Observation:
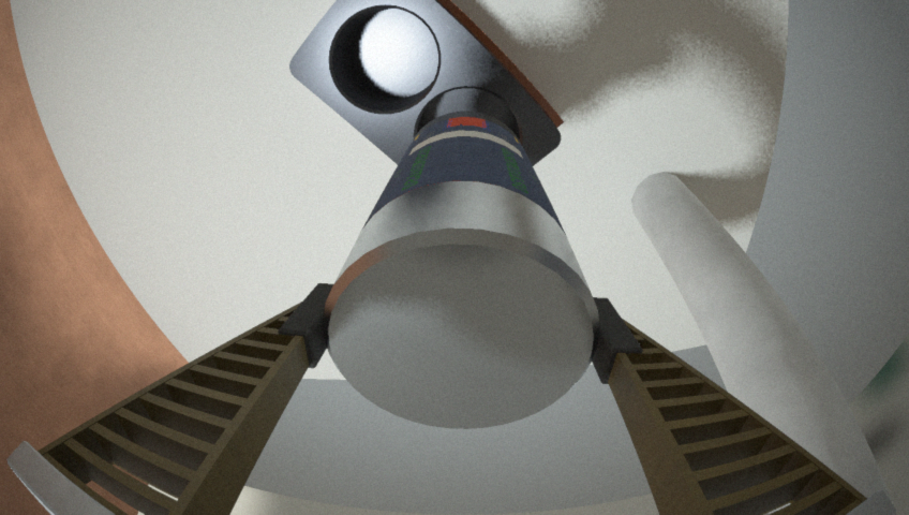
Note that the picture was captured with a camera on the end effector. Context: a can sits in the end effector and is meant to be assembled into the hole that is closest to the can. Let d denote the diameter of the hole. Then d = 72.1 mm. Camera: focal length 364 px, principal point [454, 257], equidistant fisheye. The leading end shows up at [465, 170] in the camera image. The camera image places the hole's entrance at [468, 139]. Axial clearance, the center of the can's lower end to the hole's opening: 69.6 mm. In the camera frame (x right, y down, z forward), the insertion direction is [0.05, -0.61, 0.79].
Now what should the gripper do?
Swing the can's tail end 5 degrees away from the camera, pivoting on its leading end. Move the can 7 mm away from the camera. Then slide it straight in.
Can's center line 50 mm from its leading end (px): [464, 211]
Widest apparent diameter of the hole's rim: 103 px
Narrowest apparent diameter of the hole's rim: 96 px
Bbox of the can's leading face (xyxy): [409, 114, 522, 220]
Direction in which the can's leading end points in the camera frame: [0.04, -0.53, 0.84]
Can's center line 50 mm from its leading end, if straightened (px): [463, 221]
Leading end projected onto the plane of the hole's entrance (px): [467, 129]
